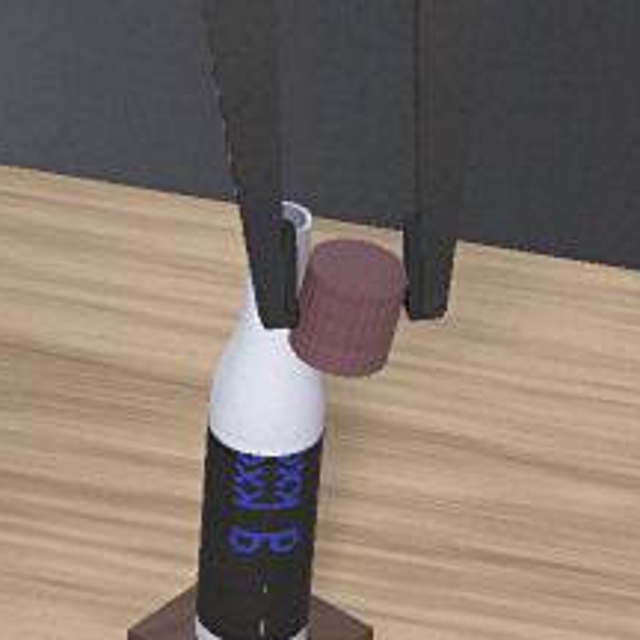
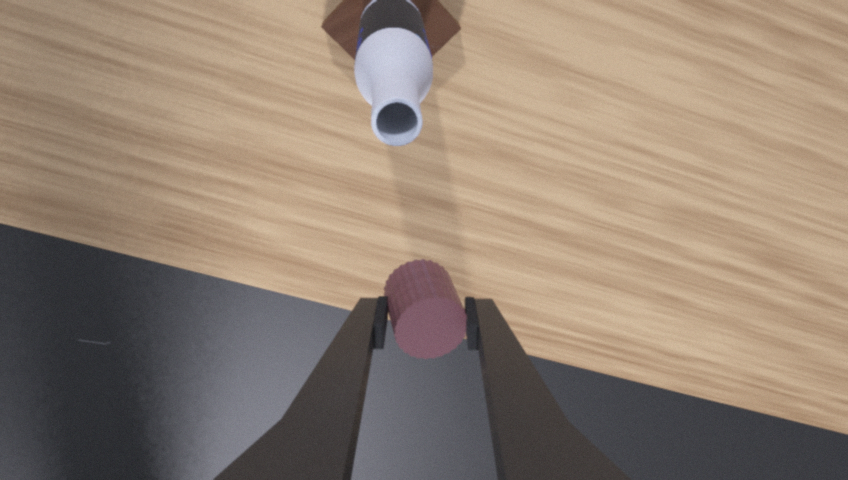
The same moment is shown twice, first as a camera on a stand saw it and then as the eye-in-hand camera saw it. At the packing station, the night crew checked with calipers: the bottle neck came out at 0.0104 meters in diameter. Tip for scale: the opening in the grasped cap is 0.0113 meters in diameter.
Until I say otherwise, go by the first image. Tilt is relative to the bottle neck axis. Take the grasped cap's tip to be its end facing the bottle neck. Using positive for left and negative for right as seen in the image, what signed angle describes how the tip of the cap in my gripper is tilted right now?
8°
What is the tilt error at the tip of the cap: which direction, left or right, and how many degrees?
Left, 8°
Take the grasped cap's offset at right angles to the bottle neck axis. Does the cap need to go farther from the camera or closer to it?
Farther from the camera, by 38.4 mm.
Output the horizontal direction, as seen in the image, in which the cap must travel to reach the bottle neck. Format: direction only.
left
